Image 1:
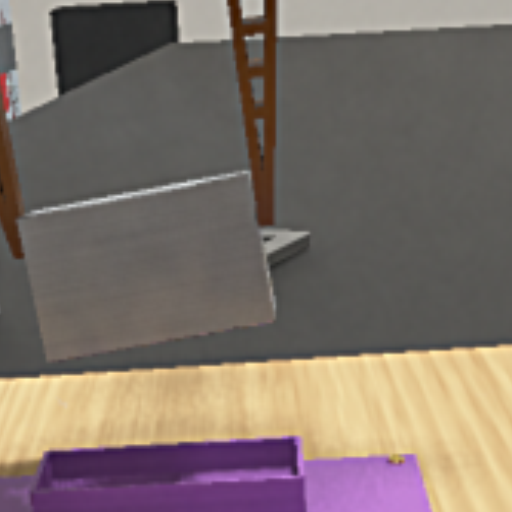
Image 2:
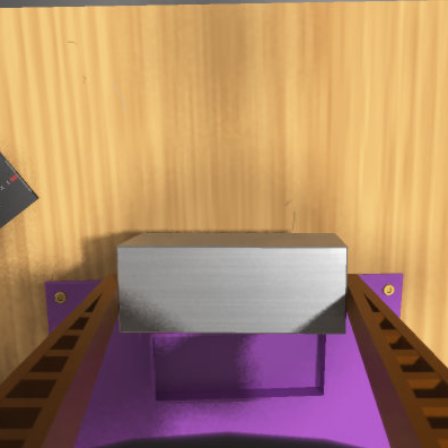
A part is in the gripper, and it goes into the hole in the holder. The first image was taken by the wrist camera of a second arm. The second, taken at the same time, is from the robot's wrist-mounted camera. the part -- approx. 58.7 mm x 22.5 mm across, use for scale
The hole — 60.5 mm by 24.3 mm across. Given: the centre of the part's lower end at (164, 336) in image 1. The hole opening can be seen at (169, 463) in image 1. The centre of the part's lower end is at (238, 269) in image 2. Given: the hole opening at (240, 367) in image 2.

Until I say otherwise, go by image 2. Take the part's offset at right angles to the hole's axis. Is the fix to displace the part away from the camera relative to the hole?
Yes
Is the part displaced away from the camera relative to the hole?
No
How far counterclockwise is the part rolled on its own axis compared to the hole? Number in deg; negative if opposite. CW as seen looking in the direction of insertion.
0.0
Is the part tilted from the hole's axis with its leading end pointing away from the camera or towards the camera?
away
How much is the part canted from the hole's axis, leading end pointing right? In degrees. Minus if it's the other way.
5.3
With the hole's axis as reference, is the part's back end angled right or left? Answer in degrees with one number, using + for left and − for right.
5.3
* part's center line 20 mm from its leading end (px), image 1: (149, 261)
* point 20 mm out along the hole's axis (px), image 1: (162, 383)
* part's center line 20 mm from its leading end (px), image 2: (234, 279)
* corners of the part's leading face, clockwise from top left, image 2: (143, 232), (334, 232), (333, 305), (145, 304)
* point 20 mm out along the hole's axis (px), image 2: (244, 392)
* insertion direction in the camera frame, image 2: [-0.07, -0.30, 0.95]
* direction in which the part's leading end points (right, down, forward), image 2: [0.05, -0.17, 0.98]
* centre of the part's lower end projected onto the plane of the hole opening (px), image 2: (234, 253)
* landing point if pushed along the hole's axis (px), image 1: (170, 405)
